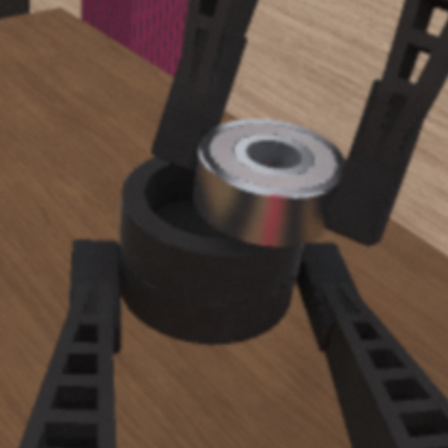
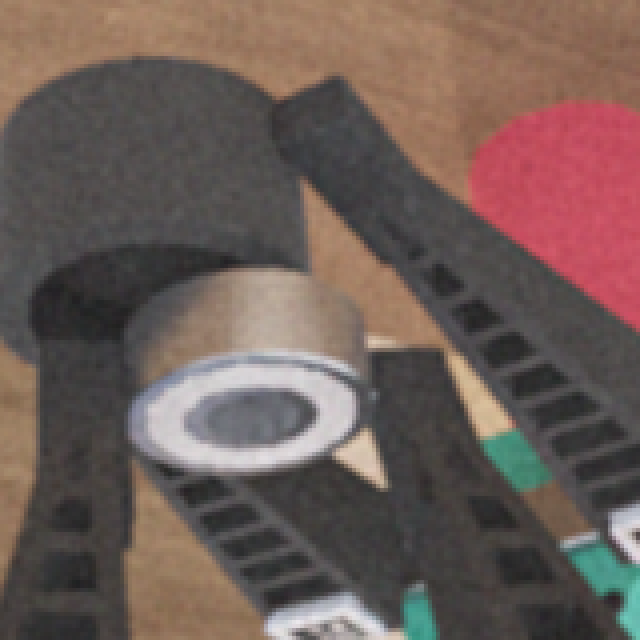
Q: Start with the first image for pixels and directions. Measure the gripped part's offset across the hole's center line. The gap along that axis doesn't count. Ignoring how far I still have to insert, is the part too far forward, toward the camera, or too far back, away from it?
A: It's too far forward.
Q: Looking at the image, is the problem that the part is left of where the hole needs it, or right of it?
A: It's right of it.
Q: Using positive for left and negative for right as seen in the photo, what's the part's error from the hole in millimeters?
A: -10 mm
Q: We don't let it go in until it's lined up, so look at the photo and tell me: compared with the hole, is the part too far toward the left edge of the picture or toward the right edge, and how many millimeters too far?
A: Toward the right edge, 10 mm
